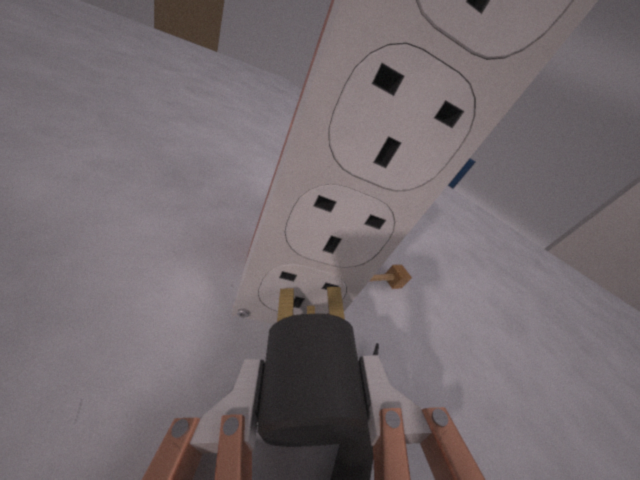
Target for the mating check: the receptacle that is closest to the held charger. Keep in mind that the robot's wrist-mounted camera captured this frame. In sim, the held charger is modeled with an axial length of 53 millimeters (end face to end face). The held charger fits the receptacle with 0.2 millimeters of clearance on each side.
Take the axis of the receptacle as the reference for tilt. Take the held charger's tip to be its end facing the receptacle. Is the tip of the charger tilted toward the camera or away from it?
toward

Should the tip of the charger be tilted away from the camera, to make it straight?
Yes

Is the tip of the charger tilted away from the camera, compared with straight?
No

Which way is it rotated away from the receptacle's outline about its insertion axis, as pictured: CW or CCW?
CCW

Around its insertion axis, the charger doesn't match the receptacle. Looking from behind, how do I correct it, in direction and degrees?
Clockwise by 23°

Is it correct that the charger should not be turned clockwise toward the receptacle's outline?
No

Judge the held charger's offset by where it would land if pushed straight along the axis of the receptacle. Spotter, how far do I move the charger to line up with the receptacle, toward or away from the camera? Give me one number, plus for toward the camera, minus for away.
+1.8 mm

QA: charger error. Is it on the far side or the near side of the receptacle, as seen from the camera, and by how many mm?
Far side, 1.8 mm

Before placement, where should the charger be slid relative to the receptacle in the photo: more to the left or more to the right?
It should be slid more to the left.

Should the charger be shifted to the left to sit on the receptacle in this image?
Yes

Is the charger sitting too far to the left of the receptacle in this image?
No
